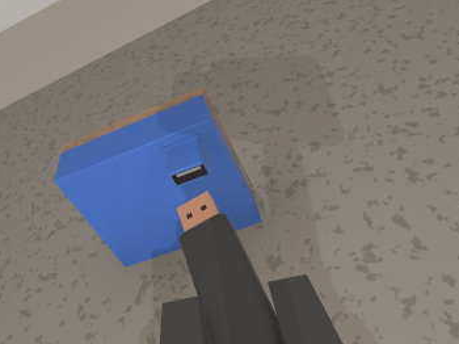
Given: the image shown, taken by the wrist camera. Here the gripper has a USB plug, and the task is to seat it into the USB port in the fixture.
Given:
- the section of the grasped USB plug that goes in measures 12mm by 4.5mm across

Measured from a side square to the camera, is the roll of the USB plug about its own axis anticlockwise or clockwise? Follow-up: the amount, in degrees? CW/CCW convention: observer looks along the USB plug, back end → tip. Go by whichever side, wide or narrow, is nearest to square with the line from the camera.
anticlockwise, 11°

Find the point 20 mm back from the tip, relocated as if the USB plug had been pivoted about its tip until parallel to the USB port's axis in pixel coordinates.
(202, 254)

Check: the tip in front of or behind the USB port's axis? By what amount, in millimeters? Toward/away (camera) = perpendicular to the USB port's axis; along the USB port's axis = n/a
in front, 2 mm

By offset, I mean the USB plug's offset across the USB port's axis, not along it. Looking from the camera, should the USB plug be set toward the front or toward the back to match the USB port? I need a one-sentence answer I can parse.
It should be set toward the back.

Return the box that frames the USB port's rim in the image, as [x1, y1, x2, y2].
[171, 164, 207, 184]

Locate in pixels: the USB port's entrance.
(189, 174)

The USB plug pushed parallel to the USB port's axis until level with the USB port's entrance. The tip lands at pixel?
(189, 170)

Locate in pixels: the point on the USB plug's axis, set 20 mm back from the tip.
(214, 252)

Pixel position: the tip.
(194, 202)

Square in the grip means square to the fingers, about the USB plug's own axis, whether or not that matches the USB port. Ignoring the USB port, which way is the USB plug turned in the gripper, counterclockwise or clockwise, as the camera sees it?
It's turned counterclockwise in the gripper.

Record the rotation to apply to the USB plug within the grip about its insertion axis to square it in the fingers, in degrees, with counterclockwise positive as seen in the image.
-11°
